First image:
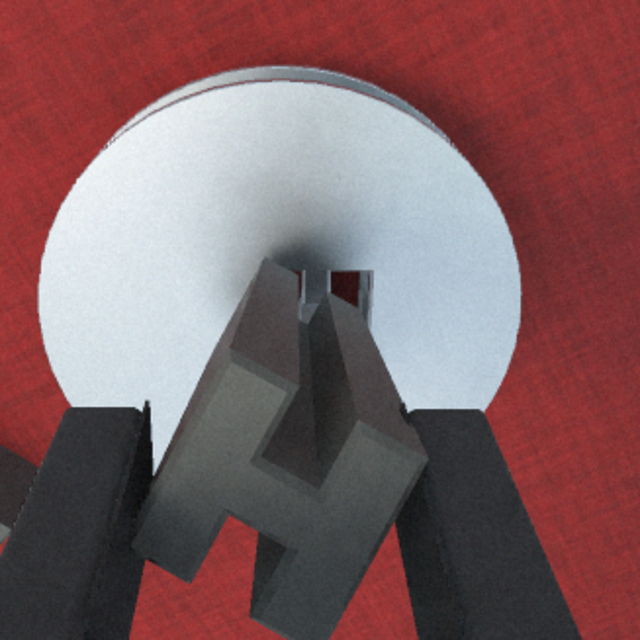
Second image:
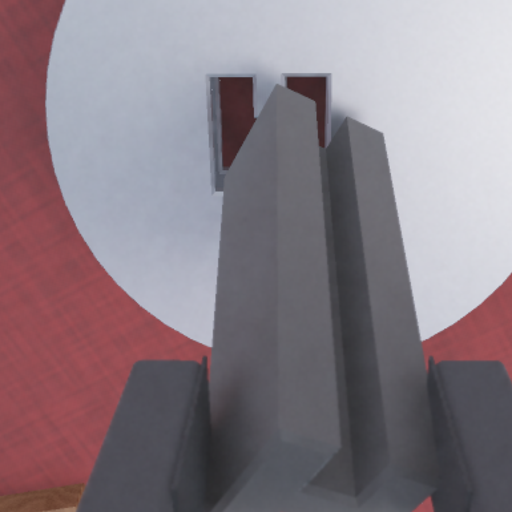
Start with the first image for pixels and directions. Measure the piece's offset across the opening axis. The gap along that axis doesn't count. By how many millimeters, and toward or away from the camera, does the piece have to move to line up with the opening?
2.9 mm away from the camera.
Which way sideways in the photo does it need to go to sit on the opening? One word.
right
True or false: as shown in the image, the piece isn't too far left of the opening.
False
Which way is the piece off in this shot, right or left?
It's off to the left.
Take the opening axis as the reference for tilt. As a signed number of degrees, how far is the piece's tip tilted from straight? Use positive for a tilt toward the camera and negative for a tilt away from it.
-18°
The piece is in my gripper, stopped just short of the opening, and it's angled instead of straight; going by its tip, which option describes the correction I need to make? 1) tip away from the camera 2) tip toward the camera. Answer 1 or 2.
2
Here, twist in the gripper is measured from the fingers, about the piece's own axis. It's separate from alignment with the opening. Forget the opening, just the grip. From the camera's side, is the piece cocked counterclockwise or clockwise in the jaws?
clockwise
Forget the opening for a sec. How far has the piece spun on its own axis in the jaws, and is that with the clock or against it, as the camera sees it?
28 degrees with the clock
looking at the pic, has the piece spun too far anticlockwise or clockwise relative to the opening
clockwise
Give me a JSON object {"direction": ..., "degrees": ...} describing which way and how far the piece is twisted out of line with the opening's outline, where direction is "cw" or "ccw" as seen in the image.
{"direction": "cw", "degrees": 28}
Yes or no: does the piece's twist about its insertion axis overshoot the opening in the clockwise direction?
Yes
